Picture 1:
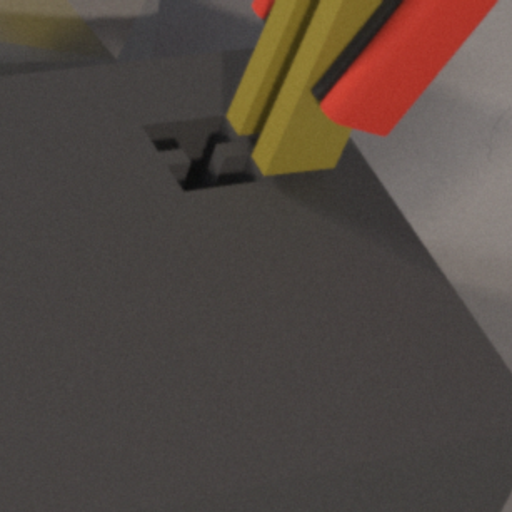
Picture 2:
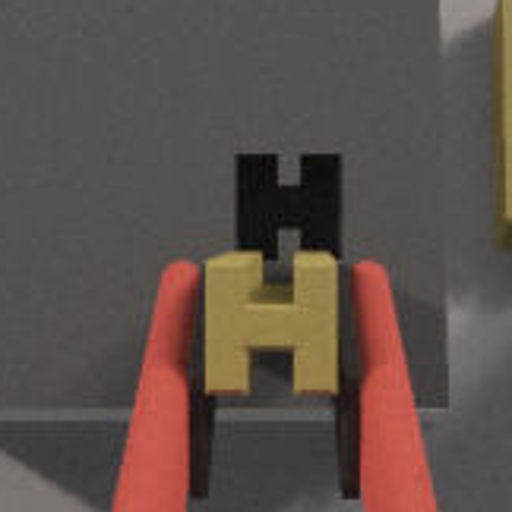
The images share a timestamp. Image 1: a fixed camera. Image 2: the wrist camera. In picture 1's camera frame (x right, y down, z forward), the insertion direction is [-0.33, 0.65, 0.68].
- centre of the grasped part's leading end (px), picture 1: [279, 144]
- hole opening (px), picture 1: [203, 153]
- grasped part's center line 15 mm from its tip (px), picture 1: [313, 69]
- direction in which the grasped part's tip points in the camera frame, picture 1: [-0.36, 0.64, 0.68]
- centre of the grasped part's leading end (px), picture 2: [279, 301]
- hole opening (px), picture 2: [288, 207]
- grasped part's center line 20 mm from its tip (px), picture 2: [276, 311]
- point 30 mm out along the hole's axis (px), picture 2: [291, 194]
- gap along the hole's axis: 1.0 mm
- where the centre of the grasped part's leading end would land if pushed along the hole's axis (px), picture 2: [279, 301]
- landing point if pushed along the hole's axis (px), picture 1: [277, 149]
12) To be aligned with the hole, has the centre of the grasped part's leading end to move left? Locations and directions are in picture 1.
yes
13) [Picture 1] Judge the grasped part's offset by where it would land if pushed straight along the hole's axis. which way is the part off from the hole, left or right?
right
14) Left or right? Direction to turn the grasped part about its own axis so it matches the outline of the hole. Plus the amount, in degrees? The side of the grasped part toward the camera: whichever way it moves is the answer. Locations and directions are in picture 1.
0°
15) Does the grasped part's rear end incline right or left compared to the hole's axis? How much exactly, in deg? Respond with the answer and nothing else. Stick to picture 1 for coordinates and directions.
2° right
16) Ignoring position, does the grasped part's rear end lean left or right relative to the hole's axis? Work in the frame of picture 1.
right
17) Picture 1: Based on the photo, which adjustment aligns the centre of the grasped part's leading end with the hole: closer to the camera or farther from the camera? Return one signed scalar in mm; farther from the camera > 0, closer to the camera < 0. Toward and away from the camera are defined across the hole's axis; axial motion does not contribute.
-7.0
